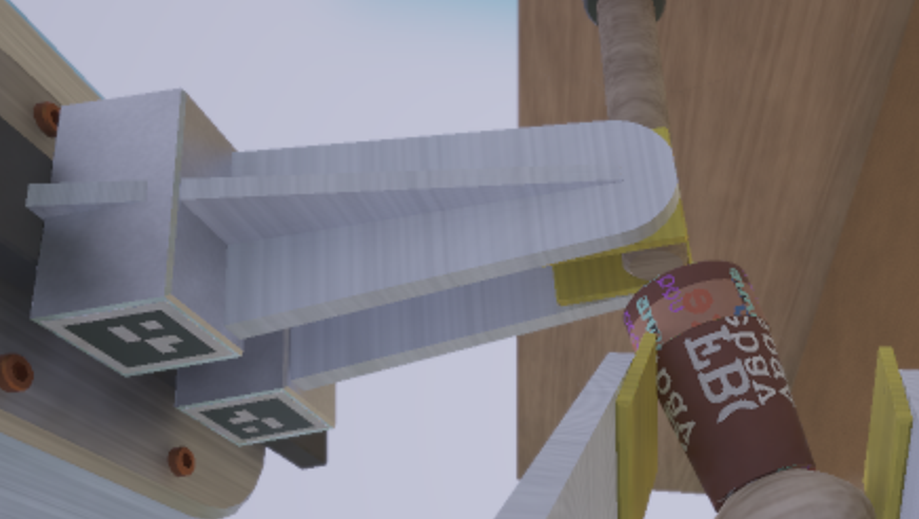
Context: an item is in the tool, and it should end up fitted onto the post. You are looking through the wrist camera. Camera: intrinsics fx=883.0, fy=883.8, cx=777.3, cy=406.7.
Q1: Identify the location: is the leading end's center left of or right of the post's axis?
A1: Right

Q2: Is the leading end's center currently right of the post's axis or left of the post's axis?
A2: Right

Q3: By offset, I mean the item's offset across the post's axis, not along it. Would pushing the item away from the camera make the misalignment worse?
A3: No

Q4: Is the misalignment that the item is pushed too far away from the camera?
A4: No

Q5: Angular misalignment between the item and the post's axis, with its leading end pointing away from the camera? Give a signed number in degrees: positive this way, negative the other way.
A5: -1

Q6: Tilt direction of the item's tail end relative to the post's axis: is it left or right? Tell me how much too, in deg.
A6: Right, 14°

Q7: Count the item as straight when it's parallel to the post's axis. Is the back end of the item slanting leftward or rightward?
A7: It slants rightward.
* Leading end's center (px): (685, 299)
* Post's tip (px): (656, 266)
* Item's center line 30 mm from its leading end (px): (764, 486)
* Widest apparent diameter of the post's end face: 54 px
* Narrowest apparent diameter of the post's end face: 29 px
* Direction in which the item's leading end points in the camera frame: [-0.38, -0.86, 0.33]

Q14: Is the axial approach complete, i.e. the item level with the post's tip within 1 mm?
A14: No
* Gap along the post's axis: 11 mm
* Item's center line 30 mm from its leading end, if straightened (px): (711, 498)
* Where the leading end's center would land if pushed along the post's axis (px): (676, 234)
